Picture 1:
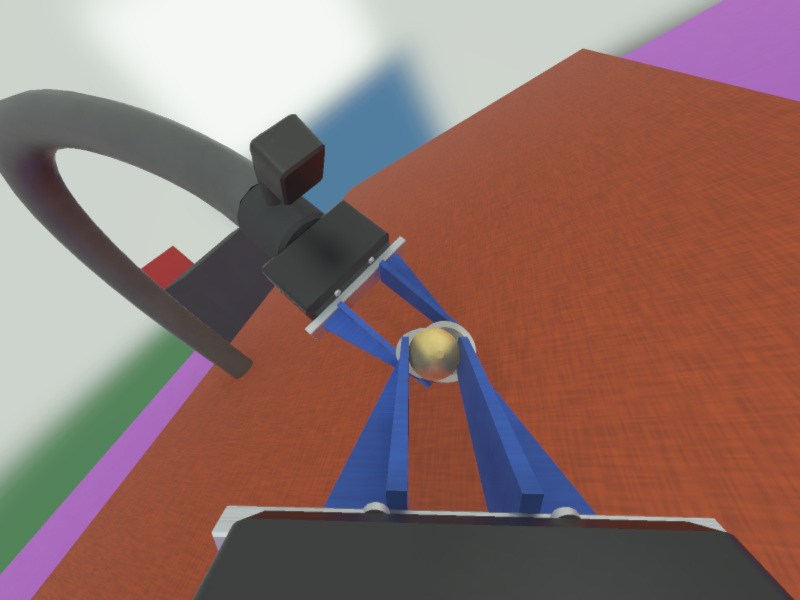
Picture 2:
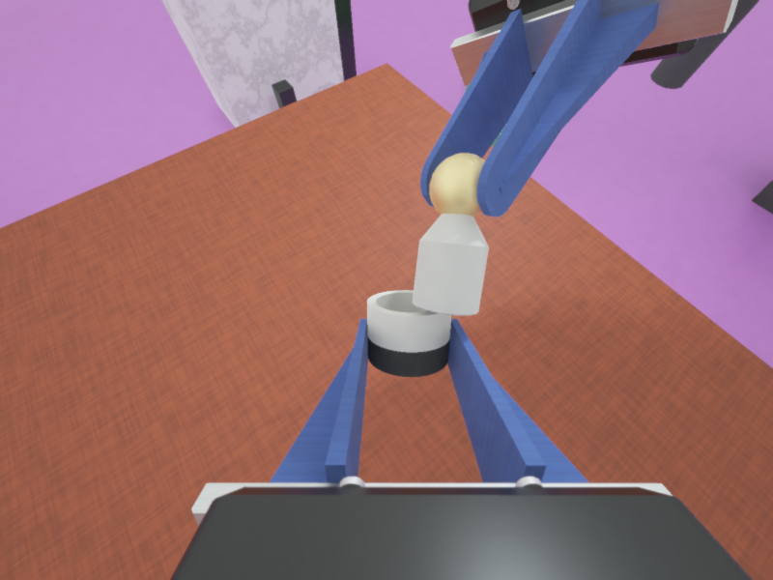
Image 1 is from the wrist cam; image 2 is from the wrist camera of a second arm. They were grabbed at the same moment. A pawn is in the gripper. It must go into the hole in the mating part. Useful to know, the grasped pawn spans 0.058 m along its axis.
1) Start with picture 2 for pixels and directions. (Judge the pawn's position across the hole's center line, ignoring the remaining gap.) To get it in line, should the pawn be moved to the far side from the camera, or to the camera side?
To the far side from the camera, 11 mm.
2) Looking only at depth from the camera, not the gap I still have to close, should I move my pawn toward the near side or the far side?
Toward the far side.
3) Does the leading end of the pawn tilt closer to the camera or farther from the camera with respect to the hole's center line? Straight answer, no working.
Closer
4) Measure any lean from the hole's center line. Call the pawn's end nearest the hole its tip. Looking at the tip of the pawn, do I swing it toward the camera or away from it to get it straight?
Away
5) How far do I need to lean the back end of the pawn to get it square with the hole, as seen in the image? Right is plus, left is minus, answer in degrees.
-5°
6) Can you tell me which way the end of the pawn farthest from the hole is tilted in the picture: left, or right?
Right
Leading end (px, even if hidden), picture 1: (417, 351)
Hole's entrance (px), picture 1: (446, 350)
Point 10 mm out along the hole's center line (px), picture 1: (450, 348)
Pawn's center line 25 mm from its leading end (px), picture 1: (424, 352)
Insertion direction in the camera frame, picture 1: [-0.10, 0.29, 0.95]
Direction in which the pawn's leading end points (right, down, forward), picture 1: [-0.10, 0.16, 0.98]
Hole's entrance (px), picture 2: (409, 301)
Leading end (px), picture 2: (444, 307)
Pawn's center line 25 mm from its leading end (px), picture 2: (453, 245)
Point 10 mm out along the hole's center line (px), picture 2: (409, 279)
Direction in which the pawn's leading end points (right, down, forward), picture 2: [-0.10, 0.98, 0.17]
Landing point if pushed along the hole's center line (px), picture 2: (444, 311)
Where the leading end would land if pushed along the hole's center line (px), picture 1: (416, 352)
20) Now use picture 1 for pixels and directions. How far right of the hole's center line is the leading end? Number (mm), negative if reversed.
-19
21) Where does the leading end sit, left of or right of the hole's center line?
Left
